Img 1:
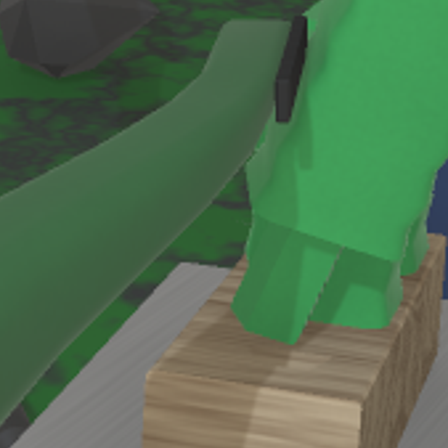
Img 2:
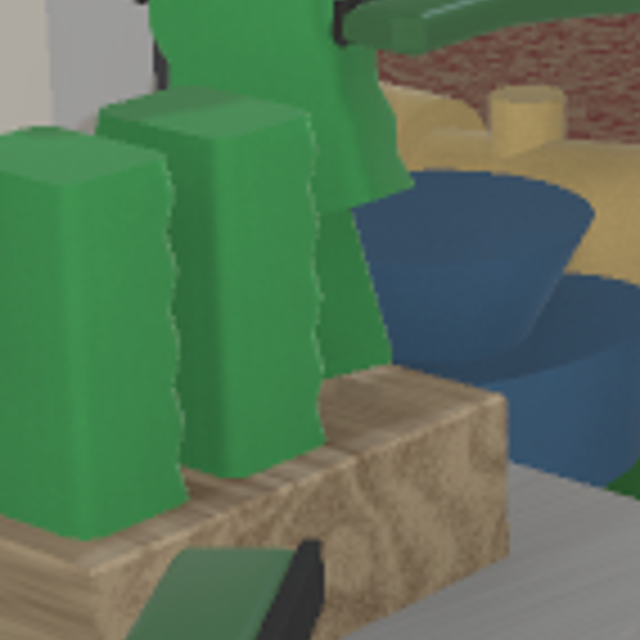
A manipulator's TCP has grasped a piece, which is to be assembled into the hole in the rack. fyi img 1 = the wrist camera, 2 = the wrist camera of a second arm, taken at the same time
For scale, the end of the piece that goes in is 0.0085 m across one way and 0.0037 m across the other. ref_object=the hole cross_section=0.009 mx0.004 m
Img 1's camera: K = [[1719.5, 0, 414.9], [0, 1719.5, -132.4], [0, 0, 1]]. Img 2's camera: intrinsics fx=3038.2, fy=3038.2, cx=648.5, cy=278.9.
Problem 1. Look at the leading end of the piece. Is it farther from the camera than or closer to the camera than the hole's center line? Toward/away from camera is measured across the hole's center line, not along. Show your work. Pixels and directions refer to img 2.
Img 2: bottom at (358, 369), hole at (347, 386)
Img 1: bottom at (267, 328), hole at (286, 358)
Let g be the gap along the axis, d the offset away from img 2's camera, and s the offset to the right in img 2
s ≈ 1.1 mm
In img 2 it looks 1.6 mm out along the axis: 0.94 g + 0.34 d = 1.6
In img 1 it looks 2.9 mm out along the axis: 0.91 g - 0.35 d - 0.2 s = 2.9
Solving: g = 2.5 mm, d = -2.3 mm
Answer: closer
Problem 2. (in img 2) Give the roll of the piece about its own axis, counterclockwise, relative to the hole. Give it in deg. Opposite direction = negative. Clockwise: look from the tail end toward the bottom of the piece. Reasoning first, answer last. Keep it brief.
Across its bottom, its midline runs from (318, 379) to (399, 359)
Matched to the hole, that would run from (327, 375) to (390, 362)
So it's rolled about 22° counterclockwise
Answer: 22
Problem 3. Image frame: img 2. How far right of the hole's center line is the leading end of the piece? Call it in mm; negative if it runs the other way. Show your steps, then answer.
Bottom at (358, 369), hole at (347, 386)
Gap along the axis ≈ 2.5 mm
Pushed straight in, it lands at (359, 395)
Its miss has a component of 11.9 px right
Scale that way ≈ 11.14 px/mm
Offset = 11.9 / 11.14 = 1.1 mm
Answer: 1.1
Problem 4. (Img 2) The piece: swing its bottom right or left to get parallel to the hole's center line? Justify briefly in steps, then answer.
Bottom at (358, 369)
30 mm back along its center line: (265, 45)
If it were straight, that would be at (349, 43)
The difference has a component of 85.0 px left
At about 11.47 px/mm, that's 85.0 / 11.47 = 7.4 mm
Its tail end leans asin(7.4 / 30) = 14° that way, so its bottom points right
Answer: left
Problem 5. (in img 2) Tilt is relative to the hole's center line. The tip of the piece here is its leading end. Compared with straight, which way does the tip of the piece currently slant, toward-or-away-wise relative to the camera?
Toward the camera
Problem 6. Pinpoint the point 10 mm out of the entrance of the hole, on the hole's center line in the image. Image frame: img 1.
(292, 266)
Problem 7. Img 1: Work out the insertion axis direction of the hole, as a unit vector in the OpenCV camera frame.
[-0.07, 0.99, 0.14]
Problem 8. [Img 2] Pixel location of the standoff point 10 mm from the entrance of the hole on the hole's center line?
(344, 282)
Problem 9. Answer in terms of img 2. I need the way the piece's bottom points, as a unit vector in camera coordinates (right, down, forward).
[0.27, 0.96, 0.08]
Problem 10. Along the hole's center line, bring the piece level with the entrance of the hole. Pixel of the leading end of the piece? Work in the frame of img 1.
(266, 351)
